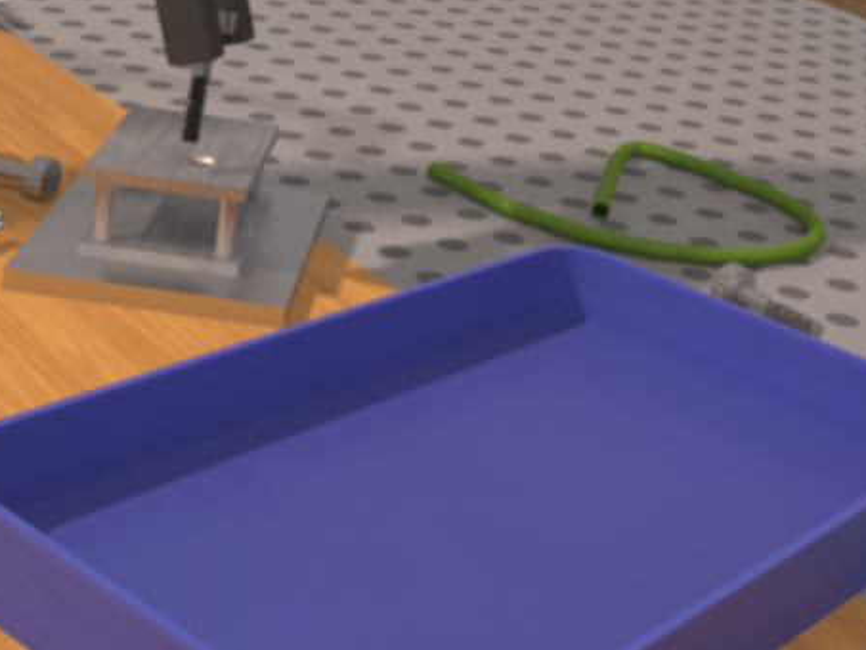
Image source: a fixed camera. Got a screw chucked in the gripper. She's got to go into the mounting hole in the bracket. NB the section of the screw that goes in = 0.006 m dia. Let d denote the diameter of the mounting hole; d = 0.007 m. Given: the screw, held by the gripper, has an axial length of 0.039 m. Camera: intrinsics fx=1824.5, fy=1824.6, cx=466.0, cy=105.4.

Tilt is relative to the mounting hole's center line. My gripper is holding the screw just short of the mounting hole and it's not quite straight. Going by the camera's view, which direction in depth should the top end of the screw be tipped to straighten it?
Toward the camera

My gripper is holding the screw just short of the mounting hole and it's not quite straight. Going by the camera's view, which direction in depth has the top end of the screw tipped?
Away from the camera

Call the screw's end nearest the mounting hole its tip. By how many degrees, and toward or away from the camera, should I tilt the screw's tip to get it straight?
12 degrees, away from the camera.

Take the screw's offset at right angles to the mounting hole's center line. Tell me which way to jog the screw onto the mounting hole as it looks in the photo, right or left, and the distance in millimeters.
Right, 4 millimeters

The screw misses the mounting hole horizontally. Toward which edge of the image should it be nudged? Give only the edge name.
right

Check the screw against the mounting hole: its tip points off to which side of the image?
Left

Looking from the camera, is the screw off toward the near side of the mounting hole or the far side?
Near side

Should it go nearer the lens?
No
